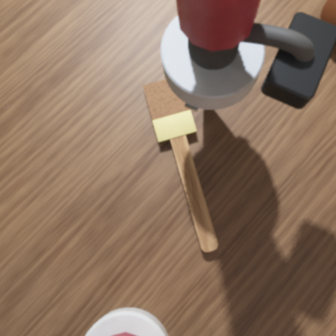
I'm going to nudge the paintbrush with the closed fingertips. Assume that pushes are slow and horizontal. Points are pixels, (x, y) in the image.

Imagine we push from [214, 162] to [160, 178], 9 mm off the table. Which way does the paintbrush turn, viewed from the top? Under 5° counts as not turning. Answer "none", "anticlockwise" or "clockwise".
clockwise
